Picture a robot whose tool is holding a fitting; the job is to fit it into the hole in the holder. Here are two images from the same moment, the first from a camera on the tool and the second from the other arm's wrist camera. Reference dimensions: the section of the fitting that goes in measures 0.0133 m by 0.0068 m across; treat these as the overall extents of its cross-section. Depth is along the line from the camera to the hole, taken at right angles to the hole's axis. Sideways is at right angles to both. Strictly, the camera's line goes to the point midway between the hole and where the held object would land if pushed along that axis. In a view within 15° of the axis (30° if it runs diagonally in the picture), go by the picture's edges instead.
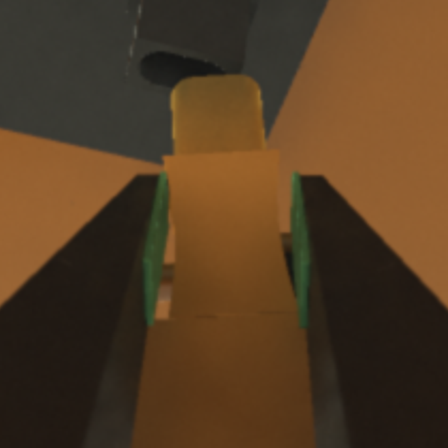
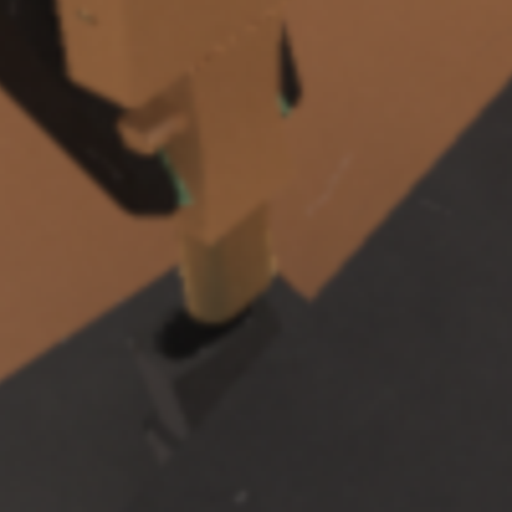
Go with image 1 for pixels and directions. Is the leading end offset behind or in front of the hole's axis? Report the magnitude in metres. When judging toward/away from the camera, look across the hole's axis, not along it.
behind, 0.0005 m
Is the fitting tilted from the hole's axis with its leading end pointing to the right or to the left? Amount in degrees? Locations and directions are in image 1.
left, 8.2°
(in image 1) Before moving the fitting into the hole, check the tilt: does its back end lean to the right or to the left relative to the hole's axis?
right
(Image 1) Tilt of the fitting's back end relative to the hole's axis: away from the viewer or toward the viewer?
away
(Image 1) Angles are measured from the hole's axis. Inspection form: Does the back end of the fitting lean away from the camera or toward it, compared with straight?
The back end leans 2.0° away from the camera.
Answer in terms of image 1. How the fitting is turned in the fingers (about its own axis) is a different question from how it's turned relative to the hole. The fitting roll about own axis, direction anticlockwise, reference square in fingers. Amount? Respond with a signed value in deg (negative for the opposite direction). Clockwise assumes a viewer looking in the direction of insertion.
0.0
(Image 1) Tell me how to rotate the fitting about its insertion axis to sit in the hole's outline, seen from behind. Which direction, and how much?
Clockwise, 15.0 degrees
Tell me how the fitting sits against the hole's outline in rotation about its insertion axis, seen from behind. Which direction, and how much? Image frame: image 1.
Counterclockwise, 15.0 degrees
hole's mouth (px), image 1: (182, 74)
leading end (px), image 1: (215, 90)
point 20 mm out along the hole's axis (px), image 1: (167, 173)
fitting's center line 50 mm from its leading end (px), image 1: (238, 396)
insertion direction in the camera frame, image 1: [0.11, -0.78, 0.61]
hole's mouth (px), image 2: (202, 324)
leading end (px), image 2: (231, 290)
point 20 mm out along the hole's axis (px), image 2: (164, 215)
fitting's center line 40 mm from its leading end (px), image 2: (202, 33)
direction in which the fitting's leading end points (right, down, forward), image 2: [-0.03, 0.79, 0.62]
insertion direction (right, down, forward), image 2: [0.10, 0.73, 0.68]
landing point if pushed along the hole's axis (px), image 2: (234, 300)
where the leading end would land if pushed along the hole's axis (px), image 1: (216, 81)
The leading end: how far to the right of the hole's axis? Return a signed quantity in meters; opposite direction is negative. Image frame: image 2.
0.0049
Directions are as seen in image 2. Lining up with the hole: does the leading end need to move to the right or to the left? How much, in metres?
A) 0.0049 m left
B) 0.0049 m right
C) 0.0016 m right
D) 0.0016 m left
A
